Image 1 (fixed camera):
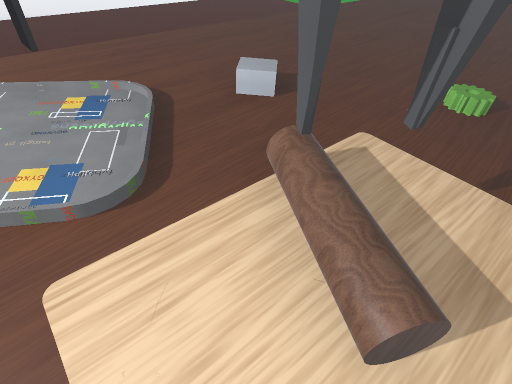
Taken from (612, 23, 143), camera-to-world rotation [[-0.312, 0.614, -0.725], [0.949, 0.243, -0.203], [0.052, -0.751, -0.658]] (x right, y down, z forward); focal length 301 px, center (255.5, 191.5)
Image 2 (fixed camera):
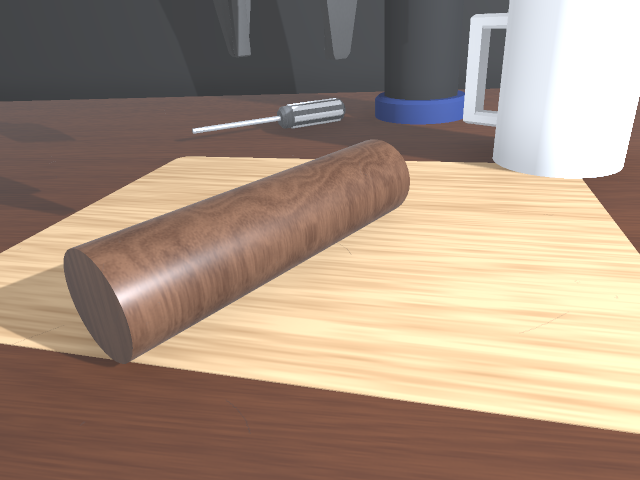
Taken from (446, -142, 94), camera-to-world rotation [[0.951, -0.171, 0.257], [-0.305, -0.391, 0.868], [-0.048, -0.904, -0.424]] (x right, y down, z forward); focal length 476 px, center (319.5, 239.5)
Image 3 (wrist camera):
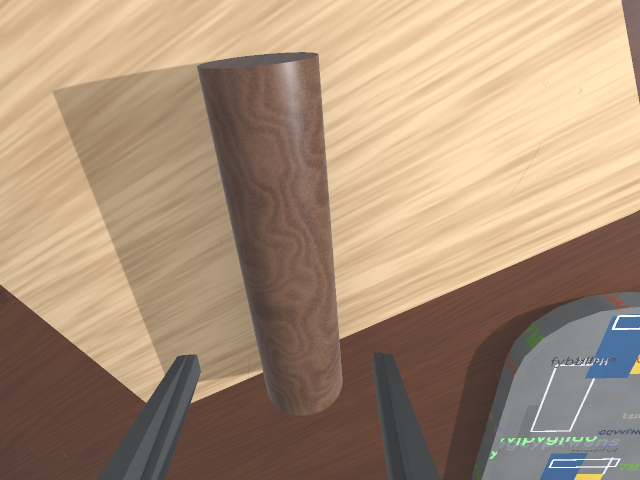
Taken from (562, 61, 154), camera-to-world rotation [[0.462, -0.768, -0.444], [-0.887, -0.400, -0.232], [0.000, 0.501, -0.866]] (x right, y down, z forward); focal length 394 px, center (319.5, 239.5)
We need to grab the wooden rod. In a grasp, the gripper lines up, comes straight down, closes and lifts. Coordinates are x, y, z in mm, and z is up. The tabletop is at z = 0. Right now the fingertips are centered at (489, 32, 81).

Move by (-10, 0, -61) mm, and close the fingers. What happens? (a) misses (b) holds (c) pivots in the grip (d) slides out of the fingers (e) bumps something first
b

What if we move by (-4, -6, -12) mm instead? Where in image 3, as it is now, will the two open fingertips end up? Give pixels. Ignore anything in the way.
(225, 345) and (378, 343)

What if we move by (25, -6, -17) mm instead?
(266, 265) and (431, 262)
